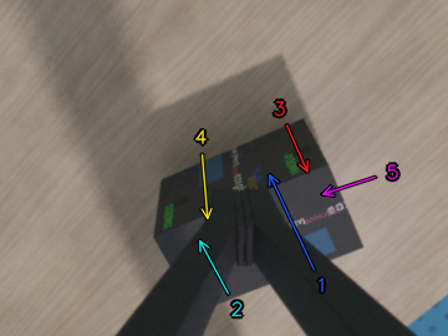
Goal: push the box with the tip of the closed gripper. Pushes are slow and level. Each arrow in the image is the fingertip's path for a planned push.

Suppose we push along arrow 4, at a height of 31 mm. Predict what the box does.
It slides, and turns counterclockwise by about 30° (seen from above).
